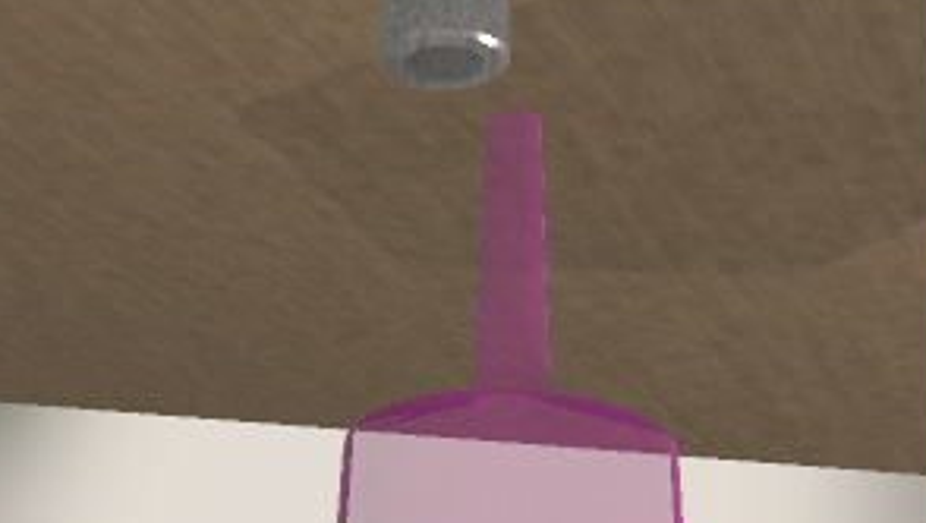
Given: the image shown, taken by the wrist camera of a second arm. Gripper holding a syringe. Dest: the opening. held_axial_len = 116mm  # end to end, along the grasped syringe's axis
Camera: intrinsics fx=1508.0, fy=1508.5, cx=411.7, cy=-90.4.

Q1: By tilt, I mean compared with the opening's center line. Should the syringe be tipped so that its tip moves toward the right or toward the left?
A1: Its tip should move toward the left.

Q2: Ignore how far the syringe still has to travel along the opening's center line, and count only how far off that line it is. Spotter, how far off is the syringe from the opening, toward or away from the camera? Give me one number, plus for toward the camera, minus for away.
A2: -2.3 mm

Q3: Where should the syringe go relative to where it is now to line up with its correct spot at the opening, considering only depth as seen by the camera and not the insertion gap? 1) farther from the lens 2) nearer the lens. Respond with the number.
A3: 2

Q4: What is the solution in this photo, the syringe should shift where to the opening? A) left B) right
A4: A

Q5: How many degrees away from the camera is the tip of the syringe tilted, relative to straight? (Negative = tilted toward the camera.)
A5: 8°

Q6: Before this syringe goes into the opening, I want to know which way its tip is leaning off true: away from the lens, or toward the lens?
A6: Away from the lens

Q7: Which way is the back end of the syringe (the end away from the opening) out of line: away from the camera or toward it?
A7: Toward it
